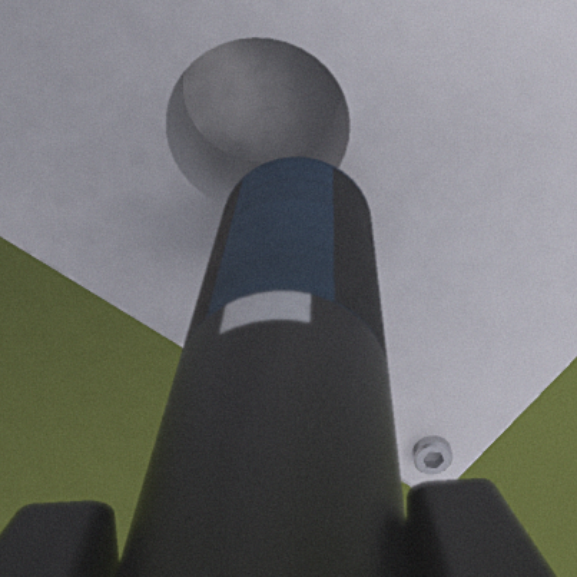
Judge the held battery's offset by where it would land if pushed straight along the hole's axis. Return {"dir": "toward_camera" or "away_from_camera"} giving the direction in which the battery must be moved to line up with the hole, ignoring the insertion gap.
{"dir": "toward_camera"}
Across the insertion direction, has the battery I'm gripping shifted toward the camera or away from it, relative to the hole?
It has shifted away from the camera.
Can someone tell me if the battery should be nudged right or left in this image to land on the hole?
It should be nudged left.
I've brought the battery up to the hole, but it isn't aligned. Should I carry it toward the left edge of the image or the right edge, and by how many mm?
The left edge, 4 mm
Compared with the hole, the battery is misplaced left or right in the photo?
Right
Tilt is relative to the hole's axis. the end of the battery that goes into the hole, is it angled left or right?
right
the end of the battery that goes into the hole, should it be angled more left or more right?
left
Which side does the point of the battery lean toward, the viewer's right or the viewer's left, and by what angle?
The viewer's right, 3°
